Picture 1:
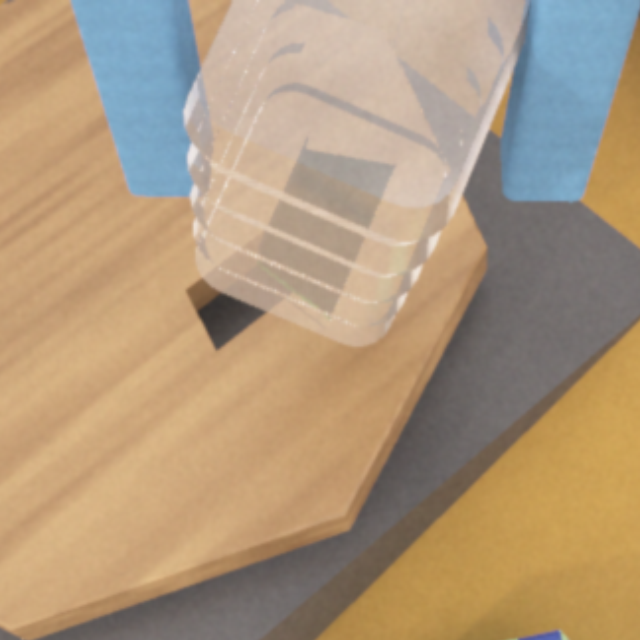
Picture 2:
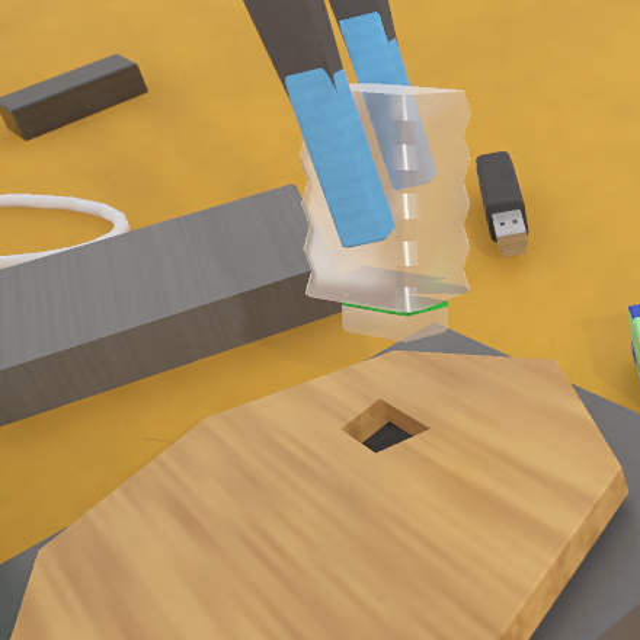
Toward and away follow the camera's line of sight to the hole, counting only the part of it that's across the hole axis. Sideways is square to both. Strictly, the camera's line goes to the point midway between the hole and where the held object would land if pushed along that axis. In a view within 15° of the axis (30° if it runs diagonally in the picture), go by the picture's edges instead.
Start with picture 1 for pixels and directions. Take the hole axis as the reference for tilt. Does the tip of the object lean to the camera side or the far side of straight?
It leans to the far side, by 18°.
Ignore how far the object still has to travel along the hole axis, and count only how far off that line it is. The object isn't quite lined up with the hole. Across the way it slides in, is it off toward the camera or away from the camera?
toward
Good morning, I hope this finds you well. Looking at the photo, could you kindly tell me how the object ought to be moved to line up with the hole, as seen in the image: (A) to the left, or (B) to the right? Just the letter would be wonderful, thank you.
A
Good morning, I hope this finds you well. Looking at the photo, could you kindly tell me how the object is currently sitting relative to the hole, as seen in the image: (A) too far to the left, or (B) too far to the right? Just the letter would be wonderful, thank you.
B
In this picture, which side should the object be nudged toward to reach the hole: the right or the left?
It should be nudged toward the left.
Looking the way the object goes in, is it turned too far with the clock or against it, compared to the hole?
Against it
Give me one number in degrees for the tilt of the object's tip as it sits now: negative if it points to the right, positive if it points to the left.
+8°
